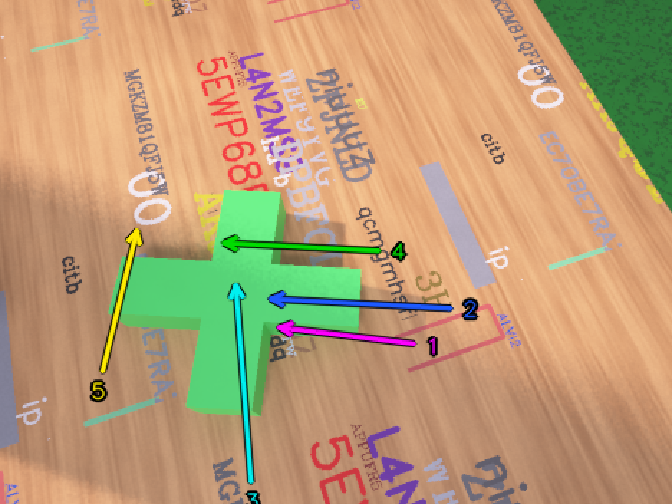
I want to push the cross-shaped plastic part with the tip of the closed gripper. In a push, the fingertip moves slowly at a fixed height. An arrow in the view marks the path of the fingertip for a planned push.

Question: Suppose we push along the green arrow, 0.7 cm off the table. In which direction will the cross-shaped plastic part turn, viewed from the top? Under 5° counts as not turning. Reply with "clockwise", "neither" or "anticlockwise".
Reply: anticlockwise

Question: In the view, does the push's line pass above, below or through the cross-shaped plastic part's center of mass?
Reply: Above it

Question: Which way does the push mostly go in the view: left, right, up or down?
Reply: left

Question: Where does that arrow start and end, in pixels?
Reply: From (378, 250) to (224, 243)
